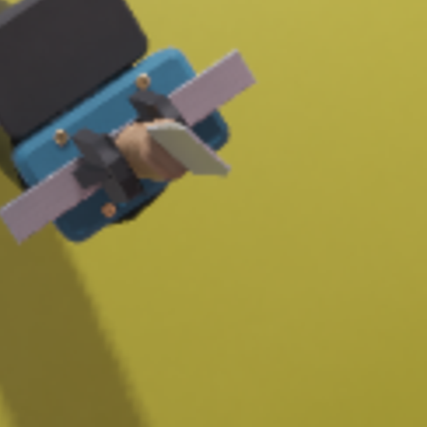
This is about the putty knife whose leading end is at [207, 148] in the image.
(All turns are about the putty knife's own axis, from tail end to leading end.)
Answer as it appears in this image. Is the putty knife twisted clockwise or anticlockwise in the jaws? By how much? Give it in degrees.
anticlockwise, 15°
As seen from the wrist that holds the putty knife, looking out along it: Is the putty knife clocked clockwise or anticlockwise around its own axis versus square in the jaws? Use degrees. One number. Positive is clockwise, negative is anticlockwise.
+15
